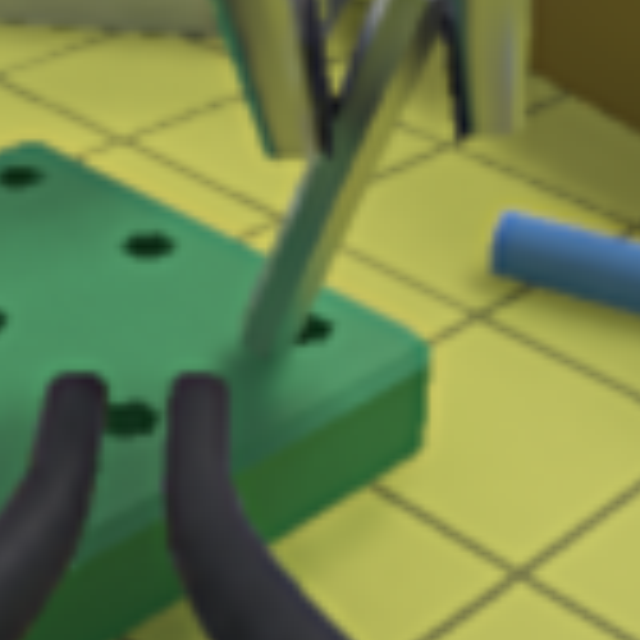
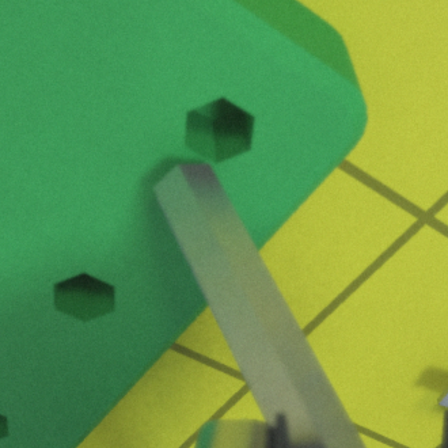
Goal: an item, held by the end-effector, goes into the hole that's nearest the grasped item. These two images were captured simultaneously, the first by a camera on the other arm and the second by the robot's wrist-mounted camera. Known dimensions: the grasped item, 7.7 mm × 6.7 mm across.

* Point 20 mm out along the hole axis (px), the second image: [229, 248]
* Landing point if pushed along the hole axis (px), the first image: [263, 349]
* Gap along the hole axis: 1.5 mm
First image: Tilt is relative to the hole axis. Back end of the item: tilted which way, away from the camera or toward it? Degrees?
Toward the camera, 14°
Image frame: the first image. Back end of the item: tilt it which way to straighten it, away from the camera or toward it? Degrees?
Away from the camera, 14°
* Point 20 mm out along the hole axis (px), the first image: [305, 189]
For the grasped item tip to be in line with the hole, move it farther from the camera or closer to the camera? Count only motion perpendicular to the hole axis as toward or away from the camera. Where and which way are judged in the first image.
Farther
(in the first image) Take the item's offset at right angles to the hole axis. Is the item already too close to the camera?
Yes
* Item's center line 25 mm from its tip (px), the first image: [327, 195]
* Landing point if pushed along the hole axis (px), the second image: [183, 176]
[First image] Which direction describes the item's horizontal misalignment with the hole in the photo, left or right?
Left
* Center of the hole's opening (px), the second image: [219, 131]
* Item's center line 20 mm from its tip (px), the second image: [255, 320]
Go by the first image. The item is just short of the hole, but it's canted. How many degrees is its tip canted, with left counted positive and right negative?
+17°
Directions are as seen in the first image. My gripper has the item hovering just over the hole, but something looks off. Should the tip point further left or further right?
Further right.
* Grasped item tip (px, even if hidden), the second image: [184, 184]
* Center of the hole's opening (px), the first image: [302, 328]
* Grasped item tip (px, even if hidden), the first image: [263, 339]
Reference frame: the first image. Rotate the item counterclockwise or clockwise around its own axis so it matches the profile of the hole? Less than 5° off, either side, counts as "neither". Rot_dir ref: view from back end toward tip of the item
Clockwise
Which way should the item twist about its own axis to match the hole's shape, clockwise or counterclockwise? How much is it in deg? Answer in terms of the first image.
19° clockwise
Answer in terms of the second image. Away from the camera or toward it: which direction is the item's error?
Away from the camera.
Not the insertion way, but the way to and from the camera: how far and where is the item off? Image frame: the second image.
5.7 mm too far from the camera
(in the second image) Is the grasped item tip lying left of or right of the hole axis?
Left
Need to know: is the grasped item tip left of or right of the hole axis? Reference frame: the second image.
Left
